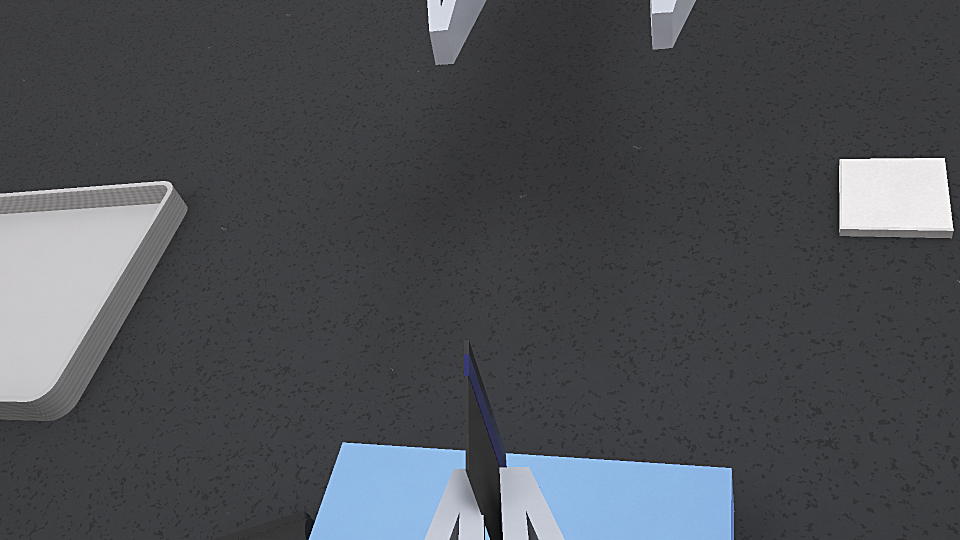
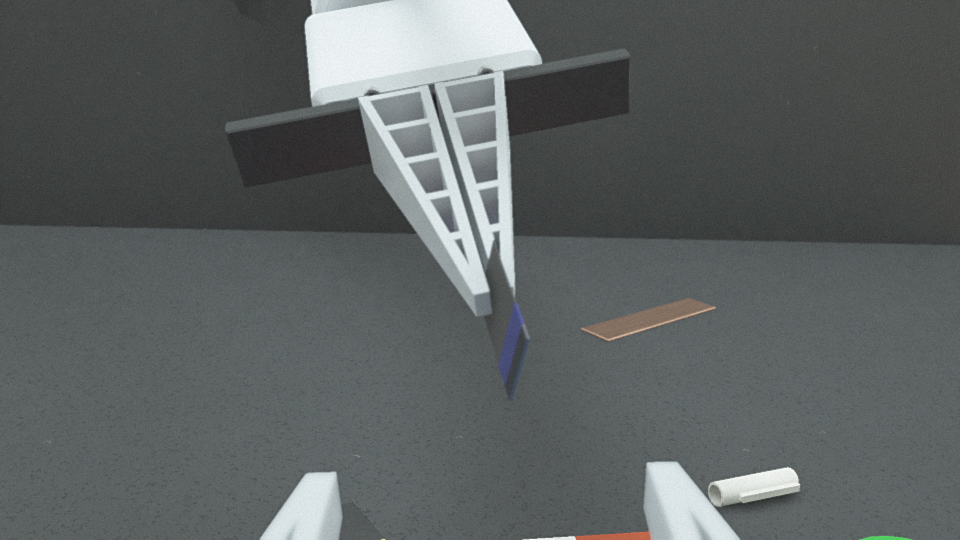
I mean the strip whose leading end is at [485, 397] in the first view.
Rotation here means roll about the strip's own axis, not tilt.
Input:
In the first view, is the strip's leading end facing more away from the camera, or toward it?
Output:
away

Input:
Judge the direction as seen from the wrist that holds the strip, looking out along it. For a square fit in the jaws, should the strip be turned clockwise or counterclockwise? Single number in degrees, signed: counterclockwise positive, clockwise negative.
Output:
-14

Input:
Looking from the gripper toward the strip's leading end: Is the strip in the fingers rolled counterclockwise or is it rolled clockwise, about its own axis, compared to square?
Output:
counterclockwise

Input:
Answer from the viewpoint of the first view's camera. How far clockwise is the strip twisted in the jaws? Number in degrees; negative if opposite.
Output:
-14
